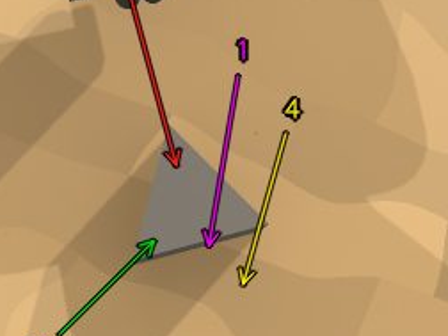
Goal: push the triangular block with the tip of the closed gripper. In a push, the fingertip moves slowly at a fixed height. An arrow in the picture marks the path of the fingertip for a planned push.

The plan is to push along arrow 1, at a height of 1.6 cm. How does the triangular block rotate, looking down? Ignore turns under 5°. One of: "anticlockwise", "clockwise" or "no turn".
clockwise

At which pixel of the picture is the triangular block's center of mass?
(188, 206)

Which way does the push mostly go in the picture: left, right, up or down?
down
